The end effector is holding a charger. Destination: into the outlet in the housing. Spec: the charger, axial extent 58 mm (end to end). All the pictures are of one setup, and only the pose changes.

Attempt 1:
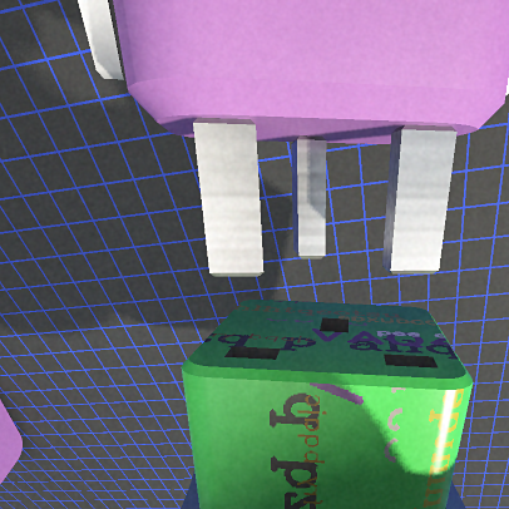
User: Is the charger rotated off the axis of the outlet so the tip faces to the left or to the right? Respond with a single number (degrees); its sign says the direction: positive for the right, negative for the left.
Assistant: 1
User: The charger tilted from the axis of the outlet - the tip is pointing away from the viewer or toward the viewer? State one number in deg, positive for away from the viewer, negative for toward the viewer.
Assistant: 0
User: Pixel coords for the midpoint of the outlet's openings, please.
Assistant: [333, 337]

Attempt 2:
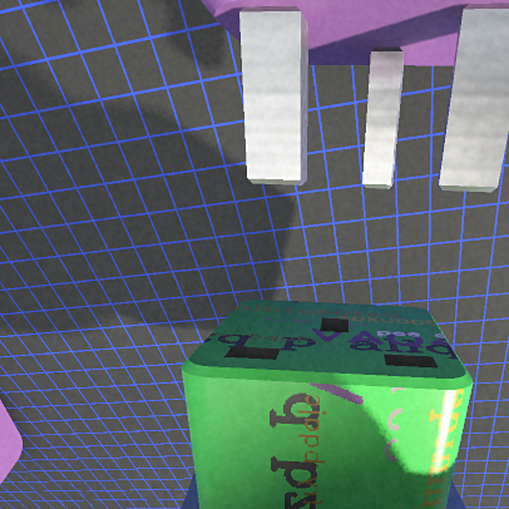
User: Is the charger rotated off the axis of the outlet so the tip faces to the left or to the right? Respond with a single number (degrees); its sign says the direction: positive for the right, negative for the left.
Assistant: 0
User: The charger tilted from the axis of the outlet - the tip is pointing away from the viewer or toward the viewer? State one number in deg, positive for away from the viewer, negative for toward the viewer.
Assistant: 0
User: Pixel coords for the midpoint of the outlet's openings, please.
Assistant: [333, 337]

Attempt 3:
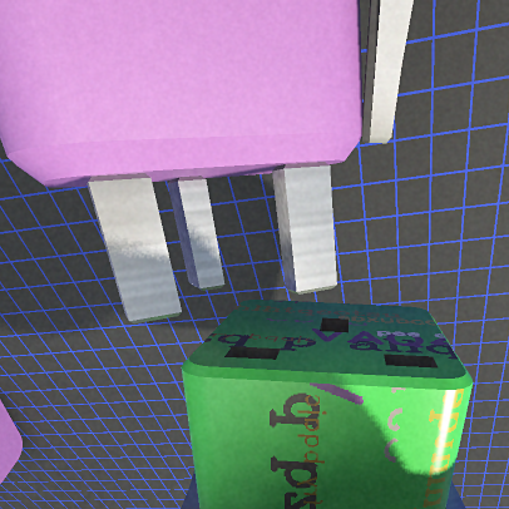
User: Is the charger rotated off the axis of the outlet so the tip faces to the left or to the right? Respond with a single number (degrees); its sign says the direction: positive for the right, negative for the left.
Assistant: 6
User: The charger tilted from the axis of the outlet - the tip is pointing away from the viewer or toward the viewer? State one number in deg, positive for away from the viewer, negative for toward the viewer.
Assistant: -1
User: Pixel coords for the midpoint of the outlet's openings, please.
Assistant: [333, 337]

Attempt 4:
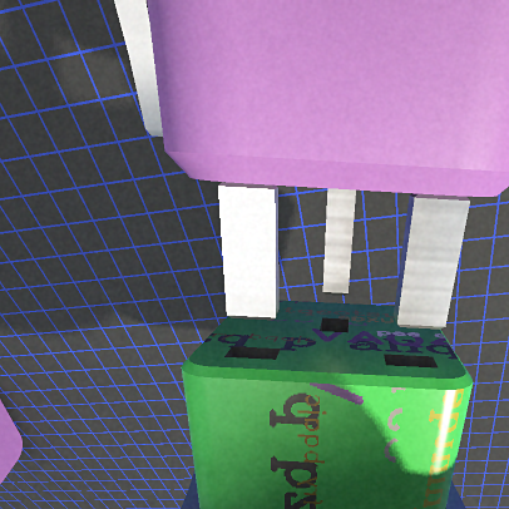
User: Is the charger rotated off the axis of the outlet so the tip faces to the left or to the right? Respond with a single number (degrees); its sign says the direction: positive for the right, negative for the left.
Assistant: -1
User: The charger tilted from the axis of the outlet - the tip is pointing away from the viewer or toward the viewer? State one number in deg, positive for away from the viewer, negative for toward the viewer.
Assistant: 2
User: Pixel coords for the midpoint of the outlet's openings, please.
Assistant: [333, 337]

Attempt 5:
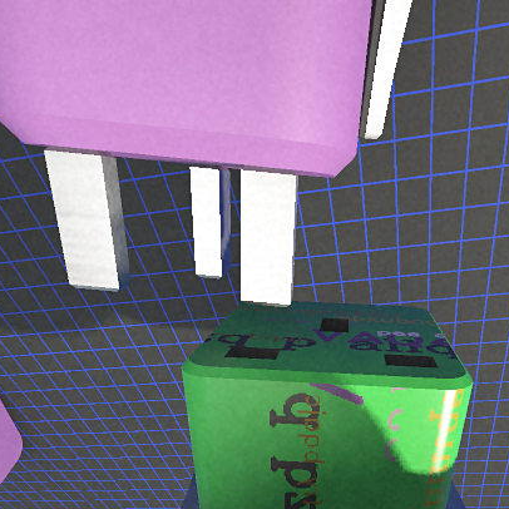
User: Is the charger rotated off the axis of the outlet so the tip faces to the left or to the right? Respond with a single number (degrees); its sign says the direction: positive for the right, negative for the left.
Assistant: -3
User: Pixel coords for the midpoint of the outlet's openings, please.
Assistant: [333, 337]
